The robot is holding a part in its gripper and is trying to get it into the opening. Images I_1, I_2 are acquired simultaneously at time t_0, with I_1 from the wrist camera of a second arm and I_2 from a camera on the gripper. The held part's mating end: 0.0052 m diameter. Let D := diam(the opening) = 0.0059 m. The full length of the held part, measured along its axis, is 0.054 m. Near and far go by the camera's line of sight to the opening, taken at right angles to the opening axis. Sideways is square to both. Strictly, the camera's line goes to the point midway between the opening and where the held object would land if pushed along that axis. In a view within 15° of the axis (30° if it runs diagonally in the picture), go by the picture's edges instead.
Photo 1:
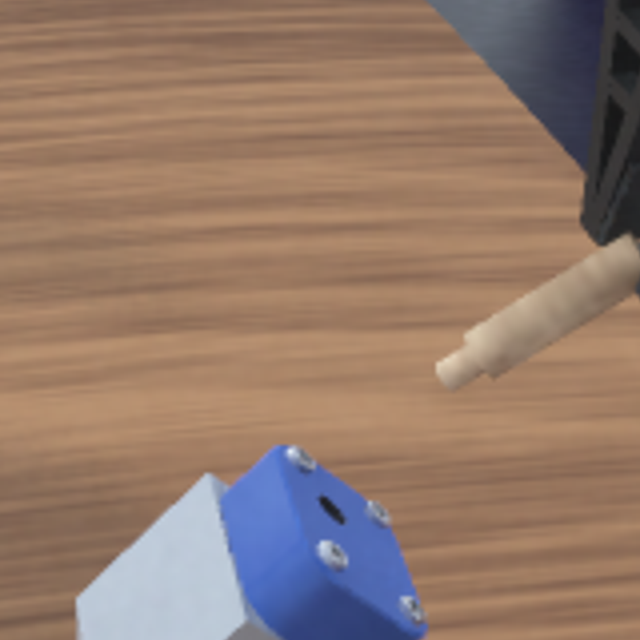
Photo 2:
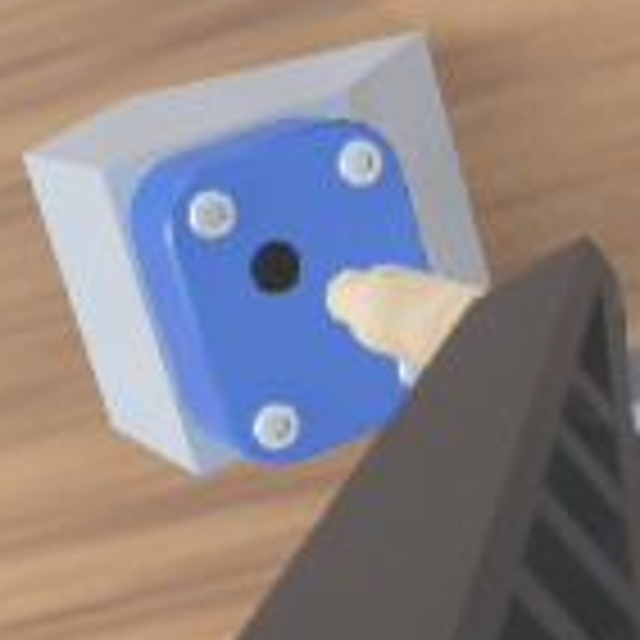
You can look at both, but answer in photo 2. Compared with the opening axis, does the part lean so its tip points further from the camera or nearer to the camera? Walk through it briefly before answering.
If it were straight, the part would be seen about 25° from end-on
It's seen about 34° from end-on
Its tail end leans 34 - 25 = 9° further from the camera, so its tip points nearer to the camera
So: nearer

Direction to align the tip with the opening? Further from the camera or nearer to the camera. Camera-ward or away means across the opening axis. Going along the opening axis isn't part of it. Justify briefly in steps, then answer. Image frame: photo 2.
Photo 2: tip at (348, 295), opening at (277, 267)
Photo 1: tip at (444, 378), opening at (332, 510)
Let g be the gap along the axis, d the offset away from photo 2's camera, and s the offset downward in photo 2
s ≈ 0.9 mm
In photo 2 it looks 7.4 mm out along the axis: 0.38 g + 0.92 d = 7.4
In photo 1 it looks 27.0 mm out along the axis: 0.95 g + 0.01 d - 0.31 s = 27.0
Solving: g = 28.8 mm, d = -3.8 mm
So: further
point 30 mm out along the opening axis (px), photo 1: (467, 390)
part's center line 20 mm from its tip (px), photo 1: (550, 312)
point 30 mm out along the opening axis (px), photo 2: (389, 297)
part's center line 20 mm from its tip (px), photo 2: (466, 332)
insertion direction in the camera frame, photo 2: [-0.52, -0.11, 0.84]
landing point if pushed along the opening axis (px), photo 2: (243, 266)
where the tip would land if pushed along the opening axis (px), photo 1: (315, 494)
